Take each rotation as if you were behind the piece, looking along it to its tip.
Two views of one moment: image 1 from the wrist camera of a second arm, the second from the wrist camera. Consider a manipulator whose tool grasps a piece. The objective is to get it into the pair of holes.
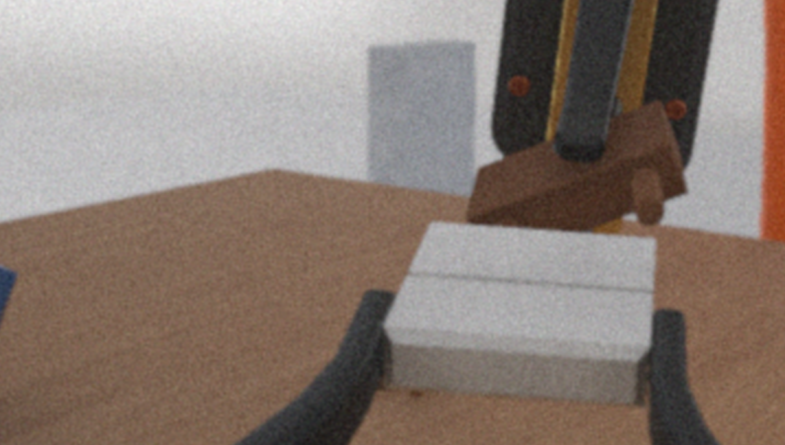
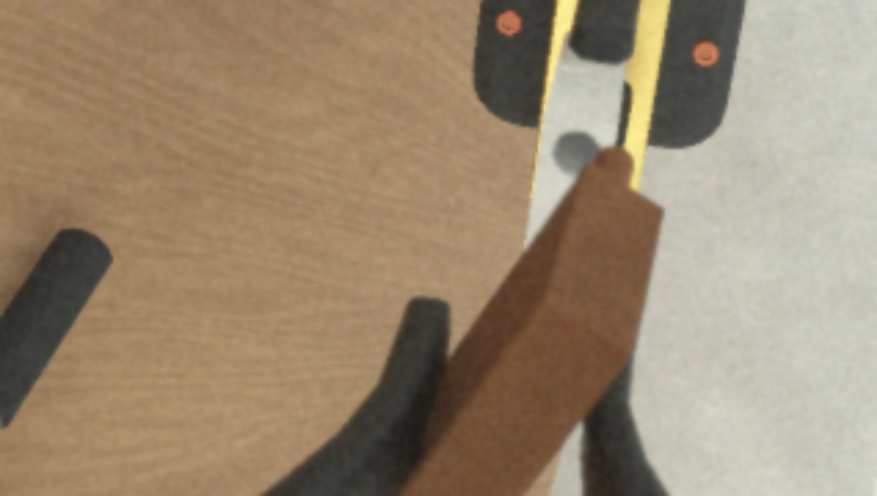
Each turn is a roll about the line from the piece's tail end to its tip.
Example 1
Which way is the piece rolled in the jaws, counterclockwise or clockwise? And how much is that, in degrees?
29° clockwise
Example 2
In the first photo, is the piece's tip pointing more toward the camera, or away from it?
toward
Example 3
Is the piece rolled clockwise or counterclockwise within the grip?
clockwise
